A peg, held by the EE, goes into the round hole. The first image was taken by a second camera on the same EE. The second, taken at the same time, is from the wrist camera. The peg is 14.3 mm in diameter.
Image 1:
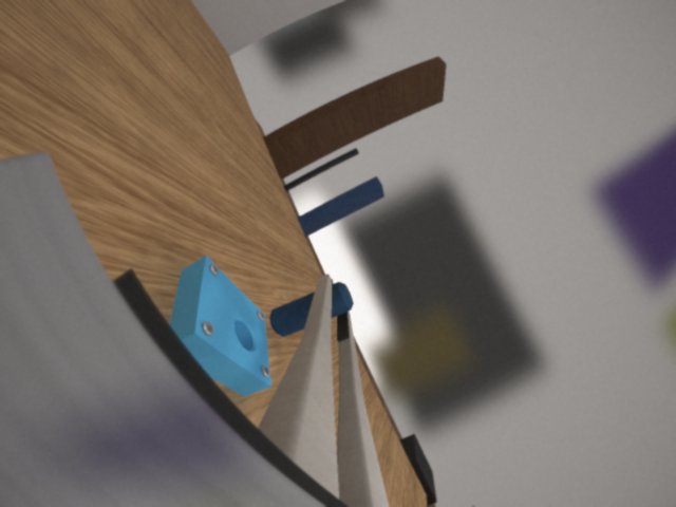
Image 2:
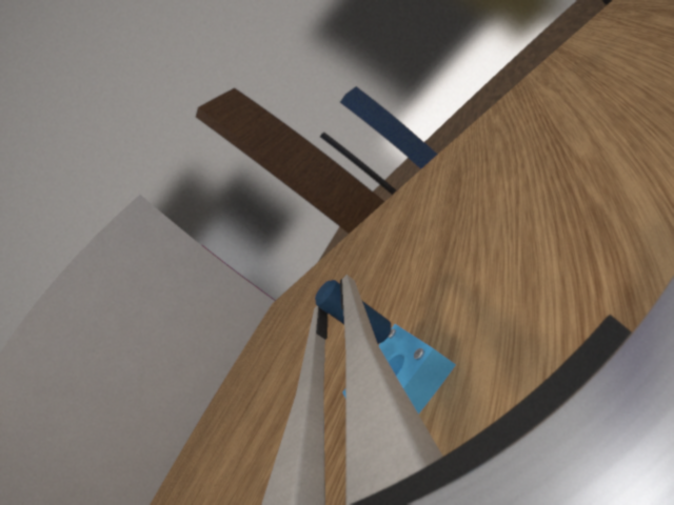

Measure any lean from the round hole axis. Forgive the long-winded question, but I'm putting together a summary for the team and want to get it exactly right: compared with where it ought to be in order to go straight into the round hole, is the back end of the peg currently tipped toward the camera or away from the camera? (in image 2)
Toward
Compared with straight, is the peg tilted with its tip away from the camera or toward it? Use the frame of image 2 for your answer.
It's tilted with its tip away from the camera.
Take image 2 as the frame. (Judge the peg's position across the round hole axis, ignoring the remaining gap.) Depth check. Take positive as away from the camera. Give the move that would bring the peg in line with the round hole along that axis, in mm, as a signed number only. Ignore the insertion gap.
-7
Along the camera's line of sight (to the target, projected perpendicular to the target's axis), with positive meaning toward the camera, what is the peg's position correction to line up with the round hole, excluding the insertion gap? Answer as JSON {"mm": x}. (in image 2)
{"mm": 7}
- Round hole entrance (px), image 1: (245, 334)
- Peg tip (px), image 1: (275, 324)
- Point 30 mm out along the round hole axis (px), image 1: (302, 307)
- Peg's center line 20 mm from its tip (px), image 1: (312, 309)
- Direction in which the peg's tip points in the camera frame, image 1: [-0.90, 0.40, 0.14]
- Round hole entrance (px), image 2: (392, 366)
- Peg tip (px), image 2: (383, 334)
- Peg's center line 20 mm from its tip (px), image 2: (353, 312)
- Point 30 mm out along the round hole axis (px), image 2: (343, 334)
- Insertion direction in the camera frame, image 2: [0.78, 0.60, 0.17]
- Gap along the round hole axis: 10 mm
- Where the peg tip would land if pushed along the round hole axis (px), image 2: (398, 344)
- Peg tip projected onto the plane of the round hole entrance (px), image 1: (257, 332)
